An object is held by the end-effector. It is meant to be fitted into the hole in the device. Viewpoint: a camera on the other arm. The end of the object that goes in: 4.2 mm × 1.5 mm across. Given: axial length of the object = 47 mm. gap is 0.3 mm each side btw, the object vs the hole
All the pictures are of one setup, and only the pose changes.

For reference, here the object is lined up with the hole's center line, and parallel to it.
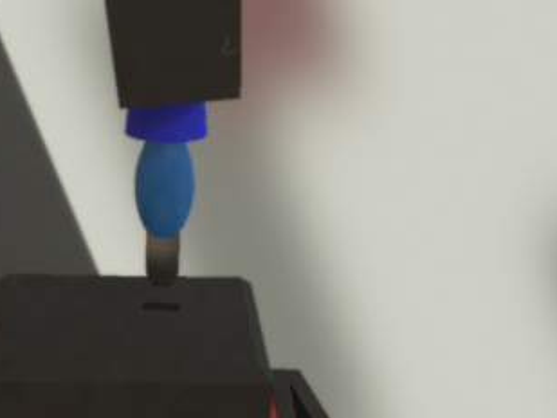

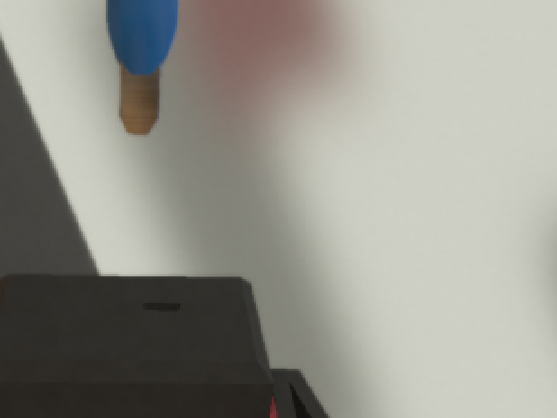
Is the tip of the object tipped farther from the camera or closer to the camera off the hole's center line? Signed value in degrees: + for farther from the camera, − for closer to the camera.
7.2
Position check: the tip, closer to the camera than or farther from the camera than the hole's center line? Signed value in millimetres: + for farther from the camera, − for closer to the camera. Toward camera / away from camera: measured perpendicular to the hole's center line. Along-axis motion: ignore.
-7.8

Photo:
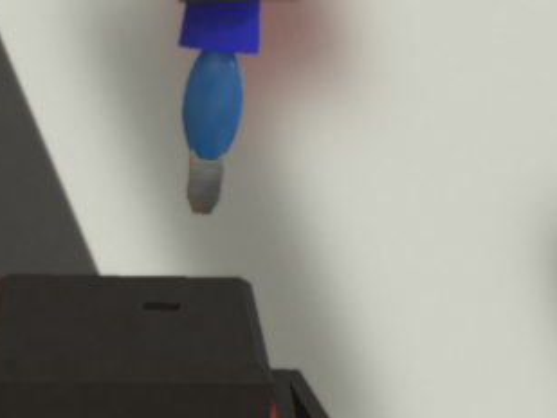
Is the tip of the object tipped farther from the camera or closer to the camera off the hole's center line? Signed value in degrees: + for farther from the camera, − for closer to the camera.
-9.0
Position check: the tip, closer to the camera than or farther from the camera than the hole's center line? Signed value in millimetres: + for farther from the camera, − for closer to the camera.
4.2

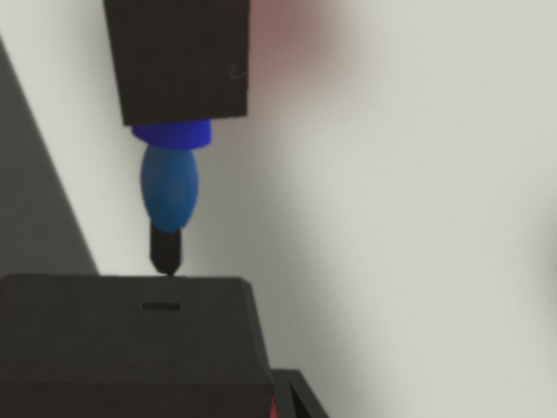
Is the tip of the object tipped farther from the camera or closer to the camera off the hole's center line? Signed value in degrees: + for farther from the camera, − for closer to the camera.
10.9
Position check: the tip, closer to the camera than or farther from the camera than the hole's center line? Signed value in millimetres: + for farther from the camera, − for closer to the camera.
1.5

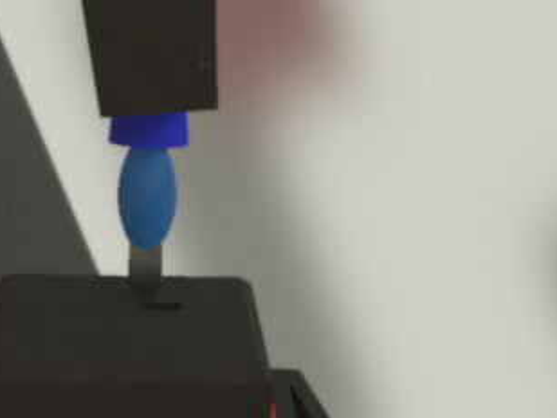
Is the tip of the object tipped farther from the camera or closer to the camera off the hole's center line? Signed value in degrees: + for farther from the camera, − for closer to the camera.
-7.4
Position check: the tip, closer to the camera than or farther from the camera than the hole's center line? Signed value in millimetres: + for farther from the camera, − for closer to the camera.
-0.1

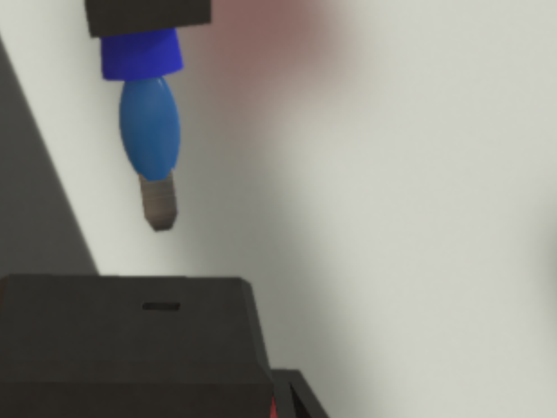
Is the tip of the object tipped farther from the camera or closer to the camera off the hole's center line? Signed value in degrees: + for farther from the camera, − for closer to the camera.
-1.2
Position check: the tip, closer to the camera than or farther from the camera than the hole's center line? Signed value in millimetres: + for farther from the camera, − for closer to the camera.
3.3

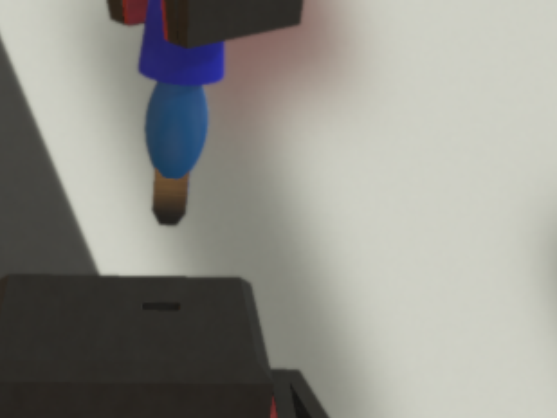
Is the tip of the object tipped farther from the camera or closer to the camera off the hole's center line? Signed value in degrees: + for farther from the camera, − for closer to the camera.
9.1
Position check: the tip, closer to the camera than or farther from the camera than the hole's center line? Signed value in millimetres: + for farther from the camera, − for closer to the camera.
1.3

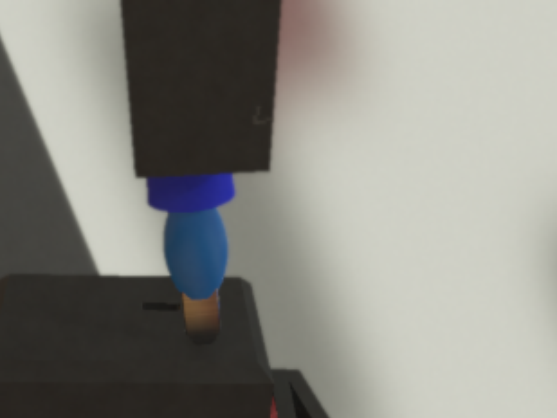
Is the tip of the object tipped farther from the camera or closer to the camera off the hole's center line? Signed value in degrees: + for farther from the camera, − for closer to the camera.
7.2
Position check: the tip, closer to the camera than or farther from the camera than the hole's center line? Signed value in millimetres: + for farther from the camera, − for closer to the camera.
-9.5
